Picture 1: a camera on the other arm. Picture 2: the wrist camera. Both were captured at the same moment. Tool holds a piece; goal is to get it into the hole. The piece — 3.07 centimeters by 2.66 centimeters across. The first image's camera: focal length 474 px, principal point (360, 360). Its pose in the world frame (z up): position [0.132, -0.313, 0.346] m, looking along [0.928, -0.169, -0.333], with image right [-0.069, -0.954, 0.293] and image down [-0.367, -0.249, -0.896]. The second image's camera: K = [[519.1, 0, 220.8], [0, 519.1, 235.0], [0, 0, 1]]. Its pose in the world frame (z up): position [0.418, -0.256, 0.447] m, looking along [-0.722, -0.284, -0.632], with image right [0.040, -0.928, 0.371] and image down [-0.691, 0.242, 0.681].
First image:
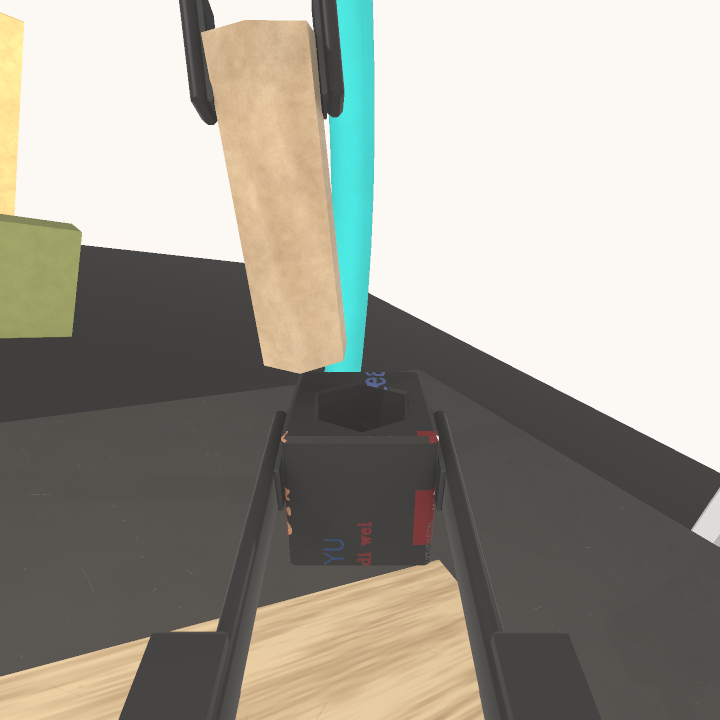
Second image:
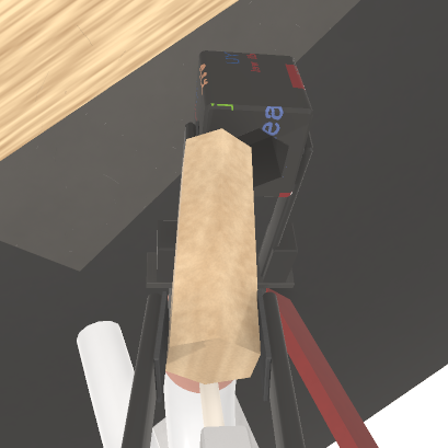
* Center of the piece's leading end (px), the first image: (306, 353)
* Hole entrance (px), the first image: (361, 403)
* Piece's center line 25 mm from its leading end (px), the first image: (296, 282)
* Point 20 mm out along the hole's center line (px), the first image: (361, 346)
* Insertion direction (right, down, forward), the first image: [0.00, 0.93, 0.37]
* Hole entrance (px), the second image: (252, 162)
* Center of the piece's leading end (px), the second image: (216, 157)
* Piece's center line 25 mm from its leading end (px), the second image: (215, 201)
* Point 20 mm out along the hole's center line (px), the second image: (258, 191)
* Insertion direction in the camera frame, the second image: [-0.08, -0.72, 0.69]
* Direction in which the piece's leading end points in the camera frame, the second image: [0.01, -0.76, 0.65]
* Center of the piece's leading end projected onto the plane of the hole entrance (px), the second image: (213, 138)
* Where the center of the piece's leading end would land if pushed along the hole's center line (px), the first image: (308, 388)
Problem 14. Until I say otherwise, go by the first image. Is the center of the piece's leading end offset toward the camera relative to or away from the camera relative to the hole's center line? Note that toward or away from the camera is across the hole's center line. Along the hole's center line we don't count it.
Away
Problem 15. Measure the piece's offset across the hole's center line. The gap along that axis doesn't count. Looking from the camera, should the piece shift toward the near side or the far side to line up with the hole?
Near side
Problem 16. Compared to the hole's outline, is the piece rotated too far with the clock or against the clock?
with
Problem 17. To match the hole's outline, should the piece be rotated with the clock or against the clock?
against
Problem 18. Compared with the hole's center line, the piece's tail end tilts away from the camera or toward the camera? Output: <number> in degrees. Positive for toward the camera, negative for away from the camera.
3
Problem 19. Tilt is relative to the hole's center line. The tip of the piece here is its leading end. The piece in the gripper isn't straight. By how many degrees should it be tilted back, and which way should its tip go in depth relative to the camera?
3°, tip toward the camera
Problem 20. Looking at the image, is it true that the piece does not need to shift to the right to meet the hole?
No
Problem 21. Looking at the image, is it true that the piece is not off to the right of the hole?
Yes
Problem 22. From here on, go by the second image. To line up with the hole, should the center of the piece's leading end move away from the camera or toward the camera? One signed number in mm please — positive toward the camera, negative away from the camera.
-16.2
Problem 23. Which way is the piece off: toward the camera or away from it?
Toward the camera, 16.2 mm.
